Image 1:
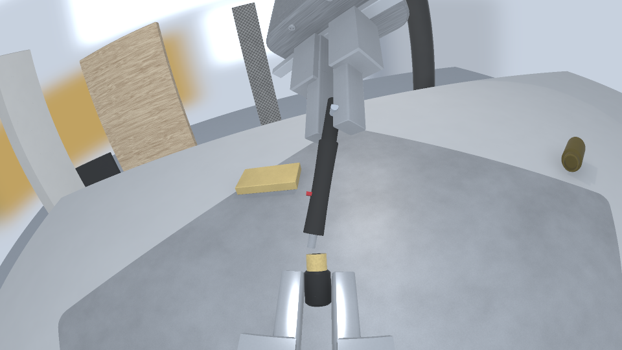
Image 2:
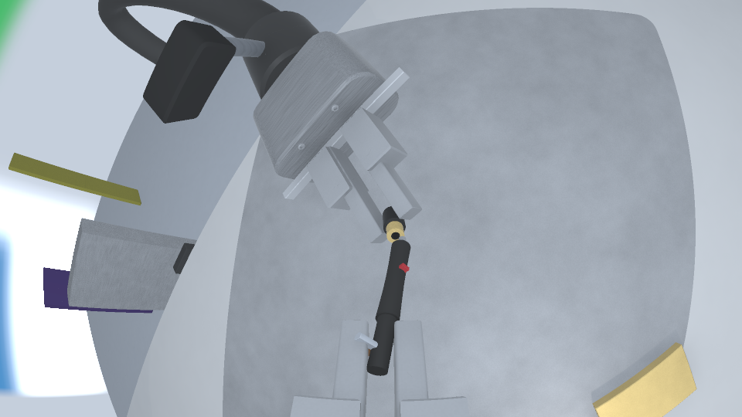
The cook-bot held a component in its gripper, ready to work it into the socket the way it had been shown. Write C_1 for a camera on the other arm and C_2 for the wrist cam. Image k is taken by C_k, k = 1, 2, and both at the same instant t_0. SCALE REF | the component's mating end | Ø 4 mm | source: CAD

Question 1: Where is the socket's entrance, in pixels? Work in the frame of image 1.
[316, 253]
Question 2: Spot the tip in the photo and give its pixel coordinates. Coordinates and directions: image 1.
[311, 247]
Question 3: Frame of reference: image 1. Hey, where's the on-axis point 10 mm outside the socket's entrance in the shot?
[315, 232]
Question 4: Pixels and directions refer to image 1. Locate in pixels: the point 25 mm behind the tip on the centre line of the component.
[319, 195]
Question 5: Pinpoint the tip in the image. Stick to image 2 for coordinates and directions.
[402, 238]
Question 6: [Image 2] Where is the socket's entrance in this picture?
[395, 235]
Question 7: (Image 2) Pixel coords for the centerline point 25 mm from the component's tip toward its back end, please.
[396, 272]
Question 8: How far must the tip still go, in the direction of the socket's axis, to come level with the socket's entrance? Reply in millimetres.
3 mm
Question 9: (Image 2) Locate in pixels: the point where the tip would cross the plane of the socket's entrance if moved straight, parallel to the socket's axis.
[402, 235]
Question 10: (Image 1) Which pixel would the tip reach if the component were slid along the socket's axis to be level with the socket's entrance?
[311, 253]
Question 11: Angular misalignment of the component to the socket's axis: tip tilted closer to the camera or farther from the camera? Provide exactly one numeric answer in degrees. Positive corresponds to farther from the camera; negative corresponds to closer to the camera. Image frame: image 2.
-5
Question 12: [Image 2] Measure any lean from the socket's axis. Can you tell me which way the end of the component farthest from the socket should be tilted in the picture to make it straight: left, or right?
Right
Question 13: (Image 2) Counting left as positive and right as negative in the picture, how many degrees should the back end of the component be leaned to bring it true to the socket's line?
-12°
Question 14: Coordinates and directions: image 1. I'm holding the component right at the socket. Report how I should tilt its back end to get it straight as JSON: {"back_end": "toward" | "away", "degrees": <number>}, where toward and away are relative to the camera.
{"back_end": "away", "degrees": 4}
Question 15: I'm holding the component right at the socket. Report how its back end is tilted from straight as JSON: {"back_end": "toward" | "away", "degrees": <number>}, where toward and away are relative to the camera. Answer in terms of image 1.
{"back_end": "toward", "degrees": 4}
